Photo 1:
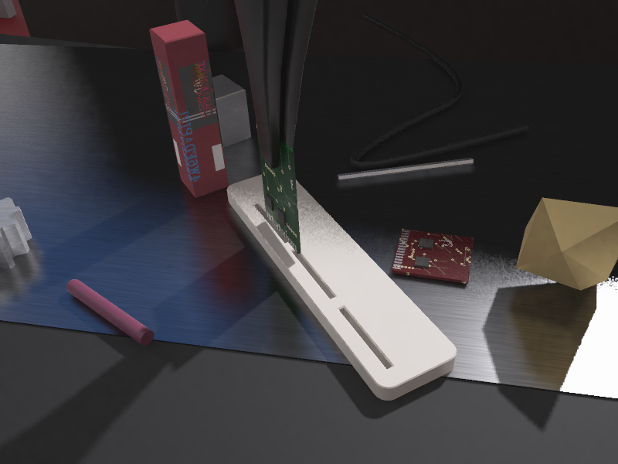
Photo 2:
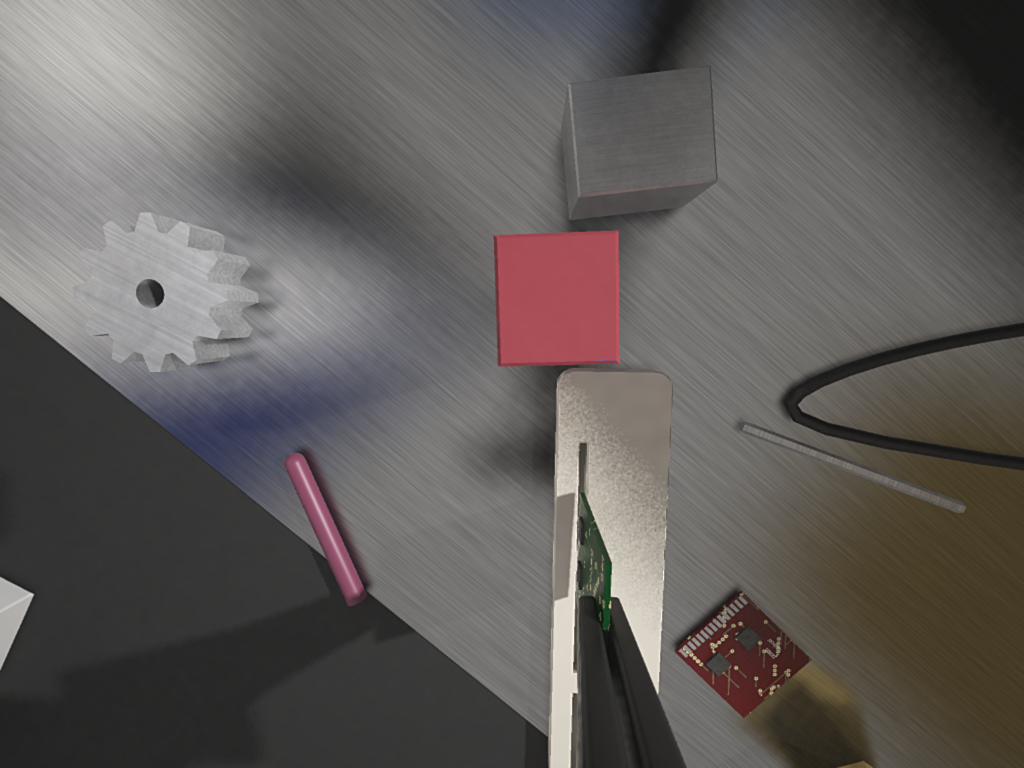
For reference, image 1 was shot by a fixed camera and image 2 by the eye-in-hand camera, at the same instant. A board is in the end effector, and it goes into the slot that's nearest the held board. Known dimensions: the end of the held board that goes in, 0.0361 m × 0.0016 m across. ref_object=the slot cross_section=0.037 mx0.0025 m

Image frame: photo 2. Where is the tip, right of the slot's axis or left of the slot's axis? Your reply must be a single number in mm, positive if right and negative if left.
-4
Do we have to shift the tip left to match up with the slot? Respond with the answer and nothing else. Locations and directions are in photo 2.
no
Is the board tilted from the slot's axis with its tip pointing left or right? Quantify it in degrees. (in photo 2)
1° left
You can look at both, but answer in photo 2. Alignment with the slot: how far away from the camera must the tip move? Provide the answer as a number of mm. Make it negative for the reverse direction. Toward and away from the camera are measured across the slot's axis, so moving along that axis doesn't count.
-15
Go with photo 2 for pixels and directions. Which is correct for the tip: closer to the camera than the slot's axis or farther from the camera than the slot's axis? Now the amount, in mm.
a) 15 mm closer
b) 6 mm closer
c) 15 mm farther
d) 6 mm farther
c
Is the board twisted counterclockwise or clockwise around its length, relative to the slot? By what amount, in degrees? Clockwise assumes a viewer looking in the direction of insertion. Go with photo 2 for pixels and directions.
1° clockwise
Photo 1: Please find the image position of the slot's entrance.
(270, 221)
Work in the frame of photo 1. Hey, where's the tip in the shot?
(282, 233)
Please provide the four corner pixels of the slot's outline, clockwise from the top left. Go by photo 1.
(253, 204), (258, 202), (289, 240), (284, 242)
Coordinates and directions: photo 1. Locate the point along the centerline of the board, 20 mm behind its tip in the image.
(279, 199)
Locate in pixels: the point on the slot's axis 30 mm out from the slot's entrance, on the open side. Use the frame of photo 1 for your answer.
(265, 171)
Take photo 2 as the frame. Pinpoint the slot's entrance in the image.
(581, 497)
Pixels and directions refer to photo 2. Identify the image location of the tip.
(580, 545)
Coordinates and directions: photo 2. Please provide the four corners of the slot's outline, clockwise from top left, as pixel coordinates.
(579, 443), (587, 443), (584, 551), (576, 551)
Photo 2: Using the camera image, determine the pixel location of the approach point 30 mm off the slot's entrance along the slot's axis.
(592, 533)
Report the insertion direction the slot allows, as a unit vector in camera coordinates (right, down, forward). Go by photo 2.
[0.03, -0.12, 0.99]
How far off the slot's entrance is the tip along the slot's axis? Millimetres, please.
3 mm
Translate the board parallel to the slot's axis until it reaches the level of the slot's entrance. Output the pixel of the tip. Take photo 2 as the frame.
(579, 542)
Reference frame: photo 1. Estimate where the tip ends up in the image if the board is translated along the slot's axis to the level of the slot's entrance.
(283, 238)
